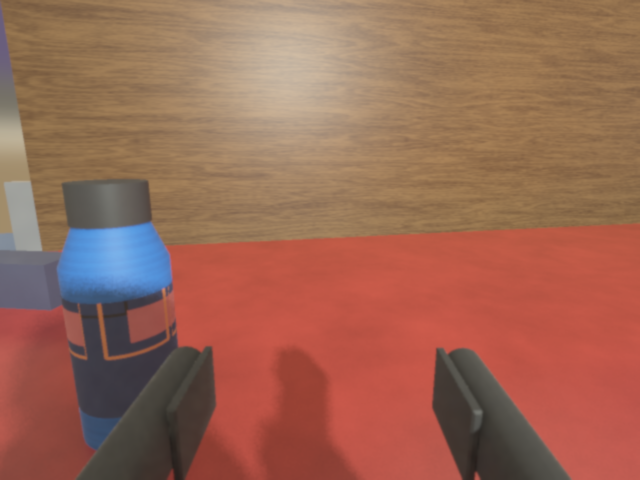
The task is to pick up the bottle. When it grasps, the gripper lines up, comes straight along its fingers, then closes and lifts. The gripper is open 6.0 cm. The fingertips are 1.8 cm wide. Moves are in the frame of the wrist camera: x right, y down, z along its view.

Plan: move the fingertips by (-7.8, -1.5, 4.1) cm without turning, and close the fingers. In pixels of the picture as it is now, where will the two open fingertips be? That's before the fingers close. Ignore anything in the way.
(38, 297) and (195, 298)

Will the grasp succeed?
Yes
